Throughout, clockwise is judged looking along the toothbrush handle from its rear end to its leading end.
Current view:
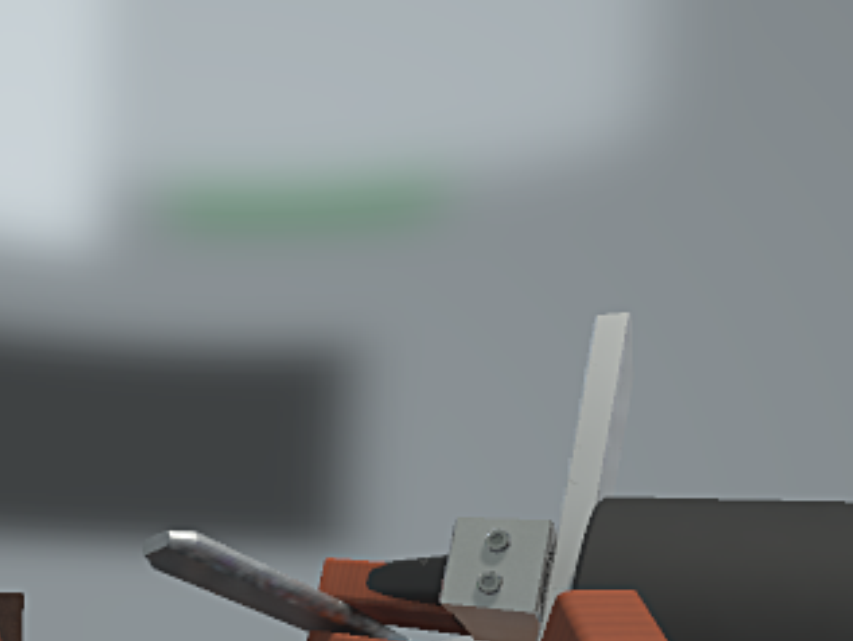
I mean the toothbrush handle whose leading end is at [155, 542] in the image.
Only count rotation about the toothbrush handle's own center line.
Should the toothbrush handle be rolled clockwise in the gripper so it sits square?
no
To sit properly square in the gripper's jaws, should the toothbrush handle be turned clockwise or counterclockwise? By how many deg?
counterclockwise, 15.7 degrees
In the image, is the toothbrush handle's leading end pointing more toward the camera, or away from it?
toward
